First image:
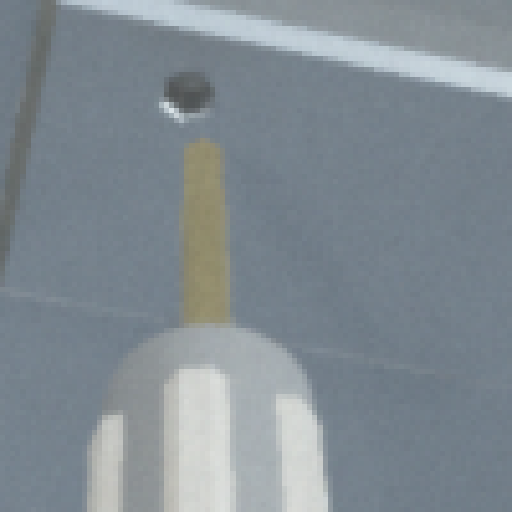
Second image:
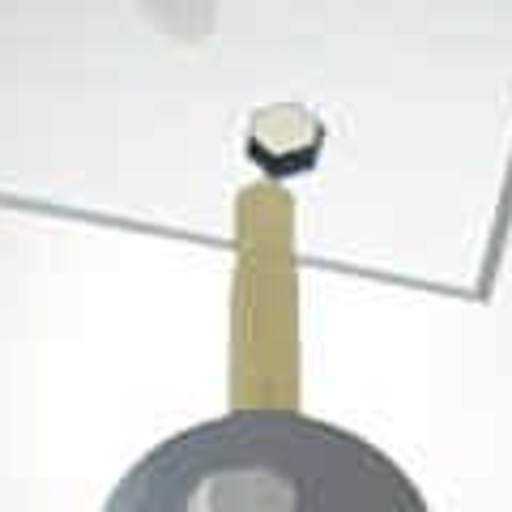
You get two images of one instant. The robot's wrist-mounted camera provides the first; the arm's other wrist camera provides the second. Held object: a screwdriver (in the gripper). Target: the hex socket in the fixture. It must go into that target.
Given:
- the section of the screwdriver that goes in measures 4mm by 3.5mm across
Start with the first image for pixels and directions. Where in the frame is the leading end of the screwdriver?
(202, 157)

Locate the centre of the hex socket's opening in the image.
(187, 95)

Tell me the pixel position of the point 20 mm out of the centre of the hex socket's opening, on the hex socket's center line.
(185, 211)

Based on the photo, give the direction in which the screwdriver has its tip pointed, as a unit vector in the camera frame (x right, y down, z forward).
[0.00, -0.60, 0.80]

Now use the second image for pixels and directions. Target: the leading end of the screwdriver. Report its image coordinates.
(264, 206)

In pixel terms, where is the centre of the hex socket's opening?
(285, 142)

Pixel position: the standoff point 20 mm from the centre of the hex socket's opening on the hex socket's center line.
(294, 257)

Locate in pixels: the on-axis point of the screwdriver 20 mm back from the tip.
(264, 361)

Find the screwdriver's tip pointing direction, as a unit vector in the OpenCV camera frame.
[0.00, -0.45, 0.89]

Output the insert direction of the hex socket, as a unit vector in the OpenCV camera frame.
[-0.02, -0.39, 0.92]

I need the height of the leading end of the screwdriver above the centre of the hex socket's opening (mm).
11.3 mm

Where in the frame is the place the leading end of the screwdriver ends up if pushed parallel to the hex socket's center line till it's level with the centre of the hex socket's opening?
(261, 144)

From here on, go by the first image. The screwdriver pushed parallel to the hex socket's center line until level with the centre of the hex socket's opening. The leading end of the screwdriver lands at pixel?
(203, 94)

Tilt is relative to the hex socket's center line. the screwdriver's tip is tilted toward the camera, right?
no

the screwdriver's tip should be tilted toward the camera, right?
yes

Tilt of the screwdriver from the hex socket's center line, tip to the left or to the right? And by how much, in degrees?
left, 1 degree

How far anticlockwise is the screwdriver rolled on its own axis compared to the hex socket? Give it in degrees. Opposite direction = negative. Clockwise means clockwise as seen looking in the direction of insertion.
13

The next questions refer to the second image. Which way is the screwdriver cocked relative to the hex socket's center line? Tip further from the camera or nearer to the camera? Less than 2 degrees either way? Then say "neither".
nearer

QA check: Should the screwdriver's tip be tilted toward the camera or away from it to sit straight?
The tip should be tilted 4° away from the camera.
